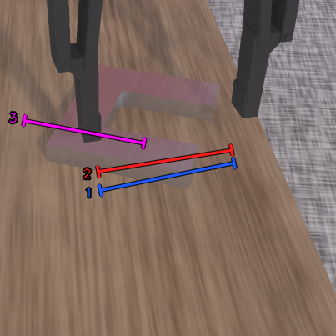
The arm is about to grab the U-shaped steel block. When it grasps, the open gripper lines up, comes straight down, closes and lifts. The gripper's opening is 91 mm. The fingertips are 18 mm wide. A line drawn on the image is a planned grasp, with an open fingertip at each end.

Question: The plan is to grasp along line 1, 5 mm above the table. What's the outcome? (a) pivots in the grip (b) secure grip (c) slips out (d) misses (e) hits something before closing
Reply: c
